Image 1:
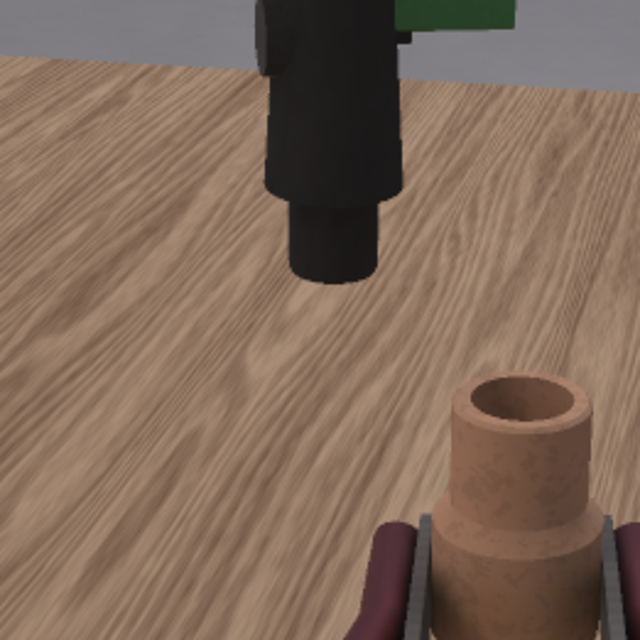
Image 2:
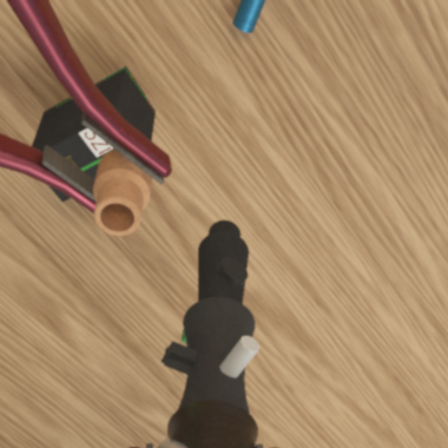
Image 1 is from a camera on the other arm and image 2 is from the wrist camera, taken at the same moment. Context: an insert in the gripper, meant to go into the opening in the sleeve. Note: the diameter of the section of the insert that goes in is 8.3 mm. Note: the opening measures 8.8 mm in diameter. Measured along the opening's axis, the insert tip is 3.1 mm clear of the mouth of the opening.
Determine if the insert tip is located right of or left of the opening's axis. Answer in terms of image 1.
Left
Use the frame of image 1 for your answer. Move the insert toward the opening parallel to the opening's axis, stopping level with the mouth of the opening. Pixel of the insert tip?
(333, 297)
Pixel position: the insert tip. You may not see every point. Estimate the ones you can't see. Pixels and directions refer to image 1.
(333, 268)
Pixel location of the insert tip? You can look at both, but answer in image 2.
(224, 232)
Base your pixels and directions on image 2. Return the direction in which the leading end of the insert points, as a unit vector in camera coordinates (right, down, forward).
[0.00, -0.67, 0.74]
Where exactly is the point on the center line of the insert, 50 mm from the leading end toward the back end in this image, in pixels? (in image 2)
(216, 368)
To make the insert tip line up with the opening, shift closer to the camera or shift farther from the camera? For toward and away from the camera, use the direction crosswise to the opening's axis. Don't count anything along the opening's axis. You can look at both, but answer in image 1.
Closer
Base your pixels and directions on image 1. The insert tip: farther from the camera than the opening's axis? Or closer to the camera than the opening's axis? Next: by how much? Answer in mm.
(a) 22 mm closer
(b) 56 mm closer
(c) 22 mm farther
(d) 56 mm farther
c
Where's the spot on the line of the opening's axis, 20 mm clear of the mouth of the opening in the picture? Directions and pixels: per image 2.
(108, 265)
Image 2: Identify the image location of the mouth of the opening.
(117, 217)
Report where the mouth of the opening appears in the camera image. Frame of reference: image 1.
(522, 398)
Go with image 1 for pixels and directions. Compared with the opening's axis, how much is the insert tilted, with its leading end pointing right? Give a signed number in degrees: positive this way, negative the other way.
-1
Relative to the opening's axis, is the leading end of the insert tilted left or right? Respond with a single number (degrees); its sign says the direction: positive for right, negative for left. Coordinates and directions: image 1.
-1
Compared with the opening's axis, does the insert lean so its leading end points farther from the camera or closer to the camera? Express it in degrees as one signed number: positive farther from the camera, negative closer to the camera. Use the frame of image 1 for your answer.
1
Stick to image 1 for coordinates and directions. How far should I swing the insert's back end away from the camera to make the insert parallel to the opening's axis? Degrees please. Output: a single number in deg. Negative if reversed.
1
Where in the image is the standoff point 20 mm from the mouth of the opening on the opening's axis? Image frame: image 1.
(530, 173)
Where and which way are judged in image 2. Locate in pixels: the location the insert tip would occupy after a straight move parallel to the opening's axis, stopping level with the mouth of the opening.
(224, 225)
